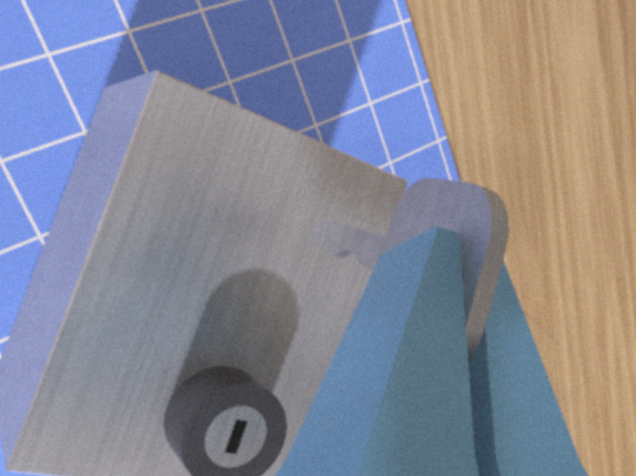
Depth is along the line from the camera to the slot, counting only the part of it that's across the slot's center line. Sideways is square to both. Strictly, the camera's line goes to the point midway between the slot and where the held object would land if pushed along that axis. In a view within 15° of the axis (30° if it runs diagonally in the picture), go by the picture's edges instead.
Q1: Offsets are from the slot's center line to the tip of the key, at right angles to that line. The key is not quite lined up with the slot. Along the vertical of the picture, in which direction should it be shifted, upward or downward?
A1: Downward
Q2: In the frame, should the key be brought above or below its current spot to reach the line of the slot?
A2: Below
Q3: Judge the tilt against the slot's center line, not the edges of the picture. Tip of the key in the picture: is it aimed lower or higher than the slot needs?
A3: higher
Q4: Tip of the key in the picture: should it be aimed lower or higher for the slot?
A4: lower
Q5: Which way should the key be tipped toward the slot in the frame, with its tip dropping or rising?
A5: dropping
